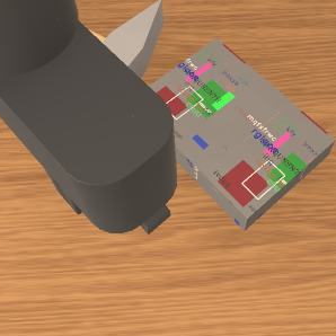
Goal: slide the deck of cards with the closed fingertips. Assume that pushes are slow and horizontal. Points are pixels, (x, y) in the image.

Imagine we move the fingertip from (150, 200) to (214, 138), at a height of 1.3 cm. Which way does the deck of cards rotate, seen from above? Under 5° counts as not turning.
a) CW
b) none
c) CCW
b
